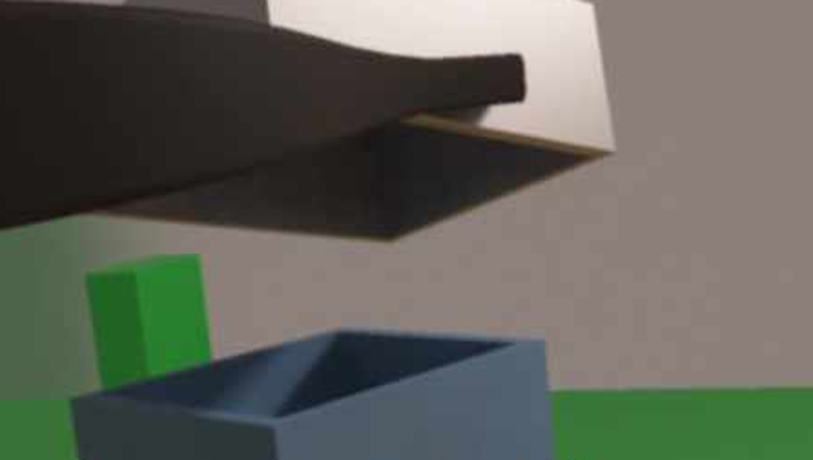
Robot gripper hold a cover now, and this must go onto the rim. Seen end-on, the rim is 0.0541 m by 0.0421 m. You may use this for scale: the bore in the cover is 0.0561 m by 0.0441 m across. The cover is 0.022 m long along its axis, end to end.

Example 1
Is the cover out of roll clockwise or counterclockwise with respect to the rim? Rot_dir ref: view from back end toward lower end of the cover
Clockwise
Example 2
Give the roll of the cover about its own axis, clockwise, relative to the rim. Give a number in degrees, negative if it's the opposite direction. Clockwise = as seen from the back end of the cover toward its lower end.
3
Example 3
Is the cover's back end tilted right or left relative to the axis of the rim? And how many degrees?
Left, 1°
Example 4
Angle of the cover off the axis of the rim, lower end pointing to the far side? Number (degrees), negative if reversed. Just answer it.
-20
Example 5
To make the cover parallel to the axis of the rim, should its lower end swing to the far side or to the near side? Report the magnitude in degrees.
Far side, 20°
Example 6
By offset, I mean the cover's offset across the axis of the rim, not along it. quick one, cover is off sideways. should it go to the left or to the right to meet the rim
to the left
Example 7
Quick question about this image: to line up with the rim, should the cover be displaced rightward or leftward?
It should be displaced leftward.
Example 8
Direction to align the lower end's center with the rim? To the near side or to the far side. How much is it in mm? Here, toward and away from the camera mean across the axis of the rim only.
Near side, 2 mm
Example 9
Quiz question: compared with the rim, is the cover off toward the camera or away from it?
Away from it
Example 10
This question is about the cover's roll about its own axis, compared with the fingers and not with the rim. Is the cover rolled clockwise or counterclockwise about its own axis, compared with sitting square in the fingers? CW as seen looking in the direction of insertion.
Clockwise
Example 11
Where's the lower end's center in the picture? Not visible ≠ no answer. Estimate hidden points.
[346, 183]
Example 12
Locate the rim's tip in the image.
[314, 368]
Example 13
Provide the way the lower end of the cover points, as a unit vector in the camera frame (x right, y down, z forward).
[0.13, 0.99, -0.10]
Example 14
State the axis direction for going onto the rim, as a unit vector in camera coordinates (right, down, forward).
[0.09, 0.97, 0.24]
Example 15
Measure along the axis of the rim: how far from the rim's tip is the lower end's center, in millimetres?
25 mm
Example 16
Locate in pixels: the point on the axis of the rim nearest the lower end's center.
[294, 189]
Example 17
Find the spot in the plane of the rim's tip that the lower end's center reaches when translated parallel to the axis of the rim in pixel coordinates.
[364, 360]
